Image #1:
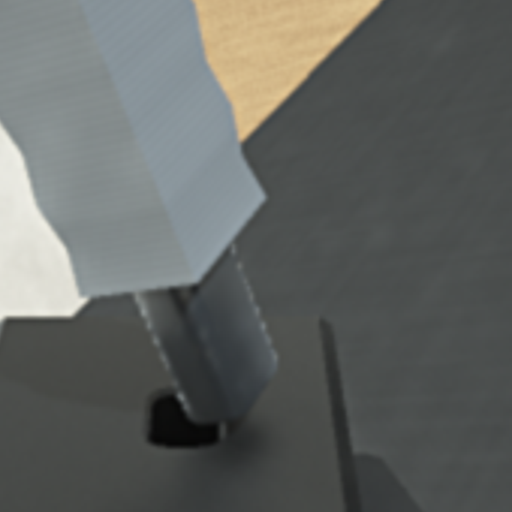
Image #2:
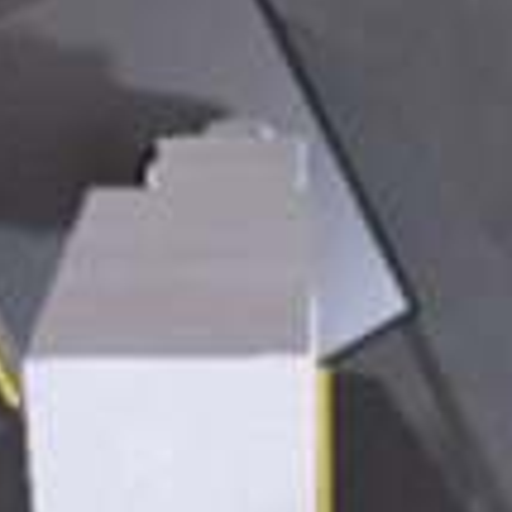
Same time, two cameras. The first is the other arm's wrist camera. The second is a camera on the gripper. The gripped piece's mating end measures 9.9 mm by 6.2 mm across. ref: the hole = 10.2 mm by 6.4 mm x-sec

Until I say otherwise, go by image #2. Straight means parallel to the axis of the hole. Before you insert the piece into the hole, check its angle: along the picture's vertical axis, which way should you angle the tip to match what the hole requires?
Down
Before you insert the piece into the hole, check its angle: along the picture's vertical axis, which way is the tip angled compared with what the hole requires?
Up
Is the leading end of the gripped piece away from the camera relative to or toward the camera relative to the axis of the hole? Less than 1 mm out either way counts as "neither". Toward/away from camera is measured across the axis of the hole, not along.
away
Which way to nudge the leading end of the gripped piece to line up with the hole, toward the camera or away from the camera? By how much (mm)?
toward, 2.9 mm
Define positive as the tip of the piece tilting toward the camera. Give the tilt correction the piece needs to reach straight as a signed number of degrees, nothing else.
13
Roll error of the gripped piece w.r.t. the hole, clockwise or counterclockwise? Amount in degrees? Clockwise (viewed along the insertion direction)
clockwise, 25°
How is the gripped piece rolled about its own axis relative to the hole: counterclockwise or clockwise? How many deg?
clockwise, 25°
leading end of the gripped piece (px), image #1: [235, 392]
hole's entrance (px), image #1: [184, 416]
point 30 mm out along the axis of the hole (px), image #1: [176, 77]
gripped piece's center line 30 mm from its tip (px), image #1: [100, 71]
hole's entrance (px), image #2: [189, 199]
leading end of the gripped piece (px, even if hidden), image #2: [239, 174]
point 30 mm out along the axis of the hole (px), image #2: [288, 240]
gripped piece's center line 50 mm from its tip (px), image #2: [210, 384]
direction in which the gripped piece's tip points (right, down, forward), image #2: [-0.01, -0.39, 0.92]
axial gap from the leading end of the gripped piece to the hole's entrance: 2.4 mm
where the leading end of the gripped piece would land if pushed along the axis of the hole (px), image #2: [232, 172]
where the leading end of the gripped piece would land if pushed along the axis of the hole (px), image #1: [235, 415]
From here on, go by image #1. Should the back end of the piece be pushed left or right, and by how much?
Right, 20°
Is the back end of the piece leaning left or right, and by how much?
Left, 20°
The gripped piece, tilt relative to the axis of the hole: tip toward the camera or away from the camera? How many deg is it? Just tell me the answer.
away, 1°
